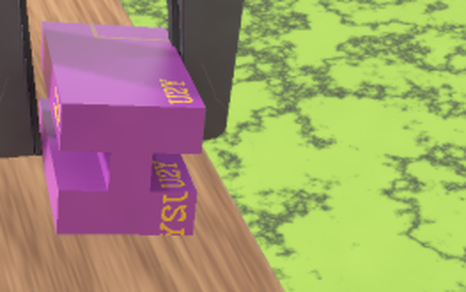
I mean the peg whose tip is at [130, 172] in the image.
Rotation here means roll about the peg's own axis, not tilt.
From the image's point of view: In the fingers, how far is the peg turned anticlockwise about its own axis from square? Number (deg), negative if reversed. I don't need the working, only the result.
-7
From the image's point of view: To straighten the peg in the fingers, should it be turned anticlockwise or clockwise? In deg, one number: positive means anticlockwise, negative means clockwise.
7
